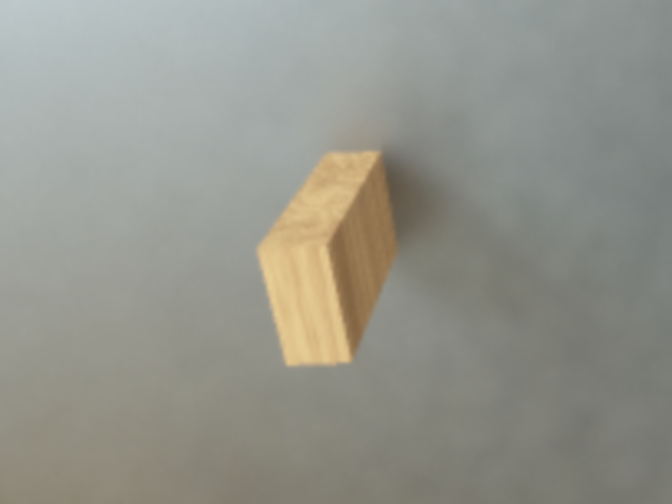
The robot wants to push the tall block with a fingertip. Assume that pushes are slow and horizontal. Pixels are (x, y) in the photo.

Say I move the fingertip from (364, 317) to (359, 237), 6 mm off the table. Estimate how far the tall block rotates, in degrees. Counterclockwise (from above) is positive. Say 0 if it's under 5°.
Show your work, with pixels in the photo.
In the photo, it goes mostly up.
The center of mass is at (337, 250). Projected to the push's height, it's at (358, 212).
The push's line passes through the center of mass.
Pushing up, through the center of mass, slides it with almost no turn.
Answer: 0
